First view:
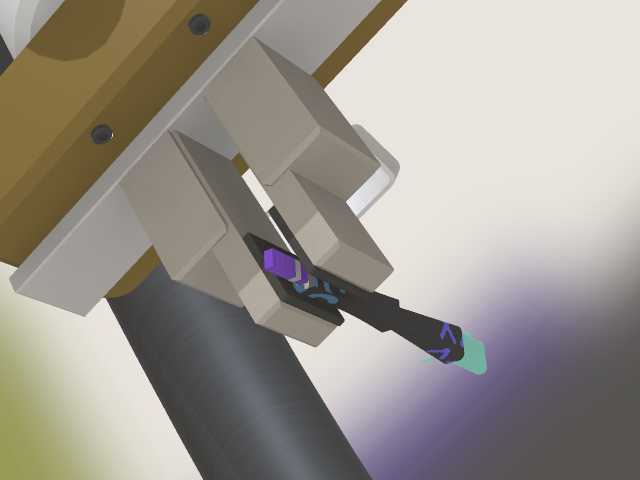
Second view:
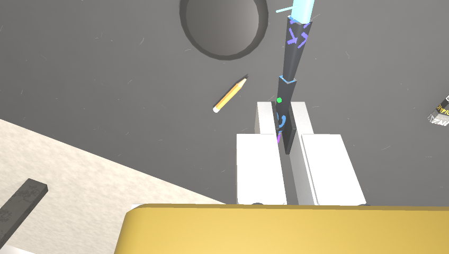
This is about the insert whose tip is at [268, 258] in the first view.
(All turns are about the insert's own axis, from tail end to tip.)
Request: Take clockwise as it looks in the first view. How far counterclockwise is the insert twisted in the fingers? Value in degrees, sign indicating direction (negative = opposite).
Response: -28

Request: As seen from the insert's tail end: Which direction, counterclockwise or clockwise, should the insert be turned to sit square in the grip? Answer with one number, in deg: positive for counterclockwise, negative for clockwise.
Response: -28

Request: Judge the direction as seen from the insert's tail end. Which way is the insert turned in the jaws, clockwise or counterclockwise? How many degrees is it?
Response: counterclockwise, 28 degrees

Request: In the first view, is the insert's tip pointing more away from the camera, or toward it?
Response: toward
